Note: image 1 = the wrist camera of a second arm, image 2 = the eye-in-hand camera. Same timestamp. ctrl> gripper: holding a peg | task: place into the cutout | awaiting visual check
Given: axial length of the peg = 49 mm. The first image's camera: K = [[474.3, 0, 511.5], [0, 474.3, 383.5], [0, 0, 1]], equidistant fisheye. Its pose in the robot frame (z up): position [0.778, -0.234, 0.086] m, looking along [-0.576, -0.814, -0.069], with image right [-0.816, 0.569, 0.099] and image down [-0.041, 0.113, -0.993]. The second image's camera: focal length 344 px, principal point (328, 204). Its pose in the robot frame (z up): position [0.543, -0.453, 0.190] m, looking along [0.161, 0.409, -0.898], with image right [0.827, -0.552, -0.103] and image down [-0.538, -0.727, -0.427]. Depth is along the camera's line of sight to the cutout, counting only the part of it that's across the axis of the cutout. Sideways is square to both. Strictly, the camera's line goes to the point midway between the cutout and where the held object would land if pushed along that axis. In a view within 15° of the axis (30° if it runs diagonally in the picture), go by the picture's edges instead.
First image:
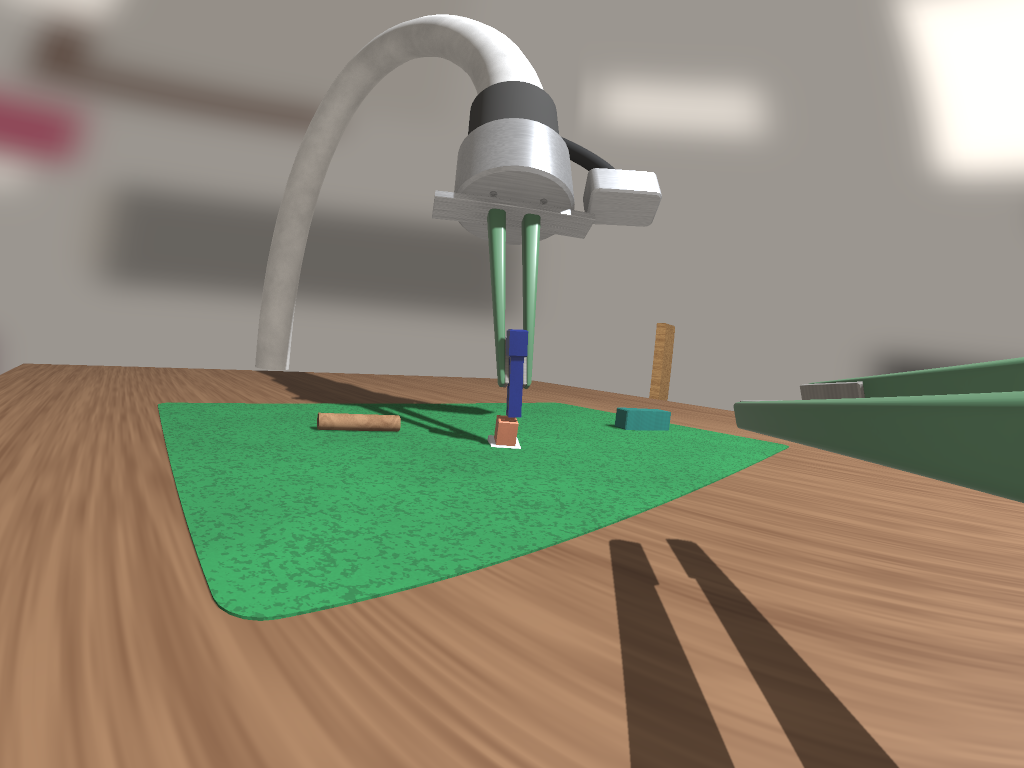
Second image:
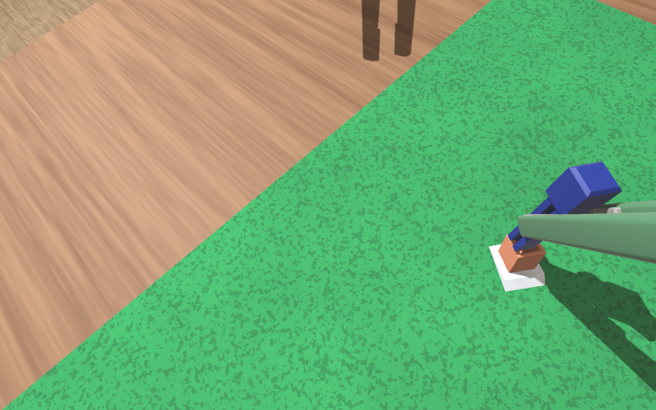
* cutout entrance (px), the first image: (507, 418)
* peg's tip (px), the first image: (513, 416)
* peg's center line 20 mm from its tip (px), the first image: (515, 381)
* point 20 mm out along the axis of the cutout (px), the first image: (512, 385)
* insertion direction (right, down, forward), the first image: [-0.13, 0.95, 0.27]
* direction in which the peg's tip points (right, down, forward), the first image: [-0.04, 0.99, 0.11]
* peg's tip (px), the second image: (519, 241)
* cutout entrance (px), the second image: (526, 243)
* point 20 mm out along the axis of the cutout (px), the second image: (543, 215)
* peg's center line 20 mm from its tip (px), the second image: (544, 220)
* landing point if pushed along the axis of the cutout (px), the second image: (518, 244)
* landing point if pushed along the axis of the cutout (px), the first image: (513, 419)
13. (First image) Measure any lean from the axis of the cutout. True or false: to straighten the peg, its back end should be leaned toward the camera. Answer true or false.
true
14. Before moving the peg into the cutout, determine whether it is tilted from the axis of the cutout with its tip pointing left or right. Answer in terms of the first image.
right
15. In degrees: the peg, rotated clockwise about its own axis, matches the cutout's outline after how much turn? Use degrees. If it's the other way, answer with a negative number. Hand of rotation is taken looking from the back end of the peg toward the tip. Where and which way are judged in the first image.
2
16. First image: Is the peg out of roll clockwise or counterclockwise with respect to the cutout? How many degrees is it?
2° counterclockwise
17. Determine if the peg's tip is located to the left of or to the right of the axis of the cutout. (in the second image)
left
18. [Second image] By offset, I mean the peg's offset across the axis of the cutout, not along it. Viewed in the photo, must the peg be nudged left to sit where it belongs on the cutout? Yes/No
No
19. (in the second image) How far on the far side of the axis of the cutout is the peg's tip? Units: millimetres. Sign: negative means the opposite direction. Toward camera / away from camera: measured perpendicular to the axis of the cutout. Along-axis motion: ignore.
-2.2
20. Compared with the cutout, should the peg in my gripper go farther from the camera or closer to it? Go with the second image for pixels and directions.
It should go farther from the camera.
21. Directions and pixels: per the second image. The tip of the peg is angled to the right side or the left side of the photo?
It is angled to the left side.
